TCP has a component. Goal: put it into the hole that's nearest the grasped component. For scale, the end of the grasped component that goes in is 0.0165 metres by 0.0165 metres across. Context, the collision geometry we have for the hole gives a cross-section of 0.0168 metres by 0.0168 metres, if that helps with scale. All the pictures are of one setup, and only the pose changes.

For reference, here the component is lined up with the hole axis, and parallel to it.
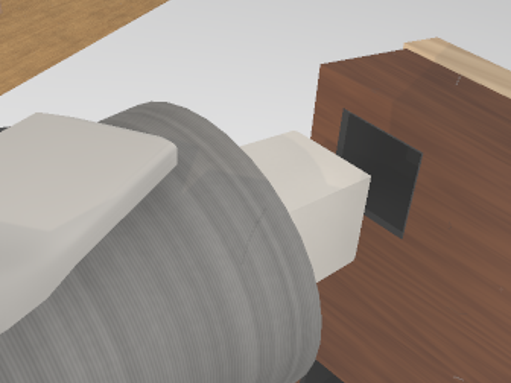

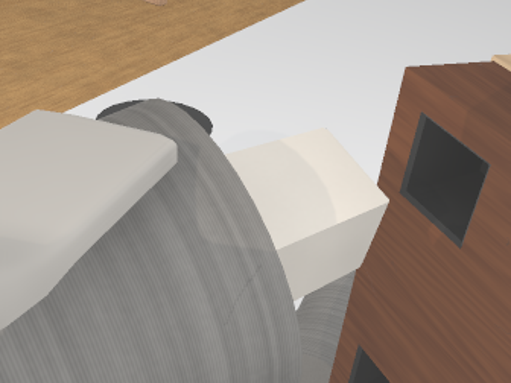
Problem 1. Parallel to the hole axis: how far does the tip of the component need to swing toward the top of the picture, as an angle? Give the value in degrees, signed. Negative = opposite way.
-6

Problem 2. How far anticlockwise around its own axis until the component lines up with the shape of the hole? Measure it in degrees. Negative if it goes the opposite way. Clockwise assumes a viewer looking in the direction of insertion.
12

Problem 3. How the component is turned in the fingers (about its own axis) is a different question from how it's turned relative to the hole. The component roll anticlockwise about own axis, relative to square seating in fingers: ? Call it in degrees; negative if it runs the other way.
-14
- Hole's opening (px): [440, 179]
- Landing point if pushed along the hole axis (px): [434, 175]
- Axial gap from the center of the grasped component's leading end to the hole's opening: 19.1 mm

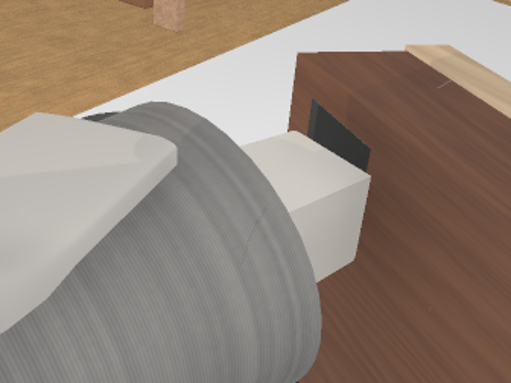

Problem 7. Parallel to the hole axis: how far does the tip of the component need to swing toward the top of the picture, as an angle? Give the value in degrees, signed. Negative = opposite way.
-9

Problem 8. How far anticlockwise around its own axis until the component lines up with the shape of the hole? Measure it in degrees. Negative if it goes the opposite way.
0

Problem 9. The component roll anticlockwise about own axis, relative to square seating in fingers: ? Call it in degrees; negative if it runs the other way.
0
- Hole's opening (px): [331, 168]
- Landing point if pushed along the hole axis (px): [346, 190]
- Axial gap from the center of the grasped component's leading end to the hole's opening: 3.6 mm
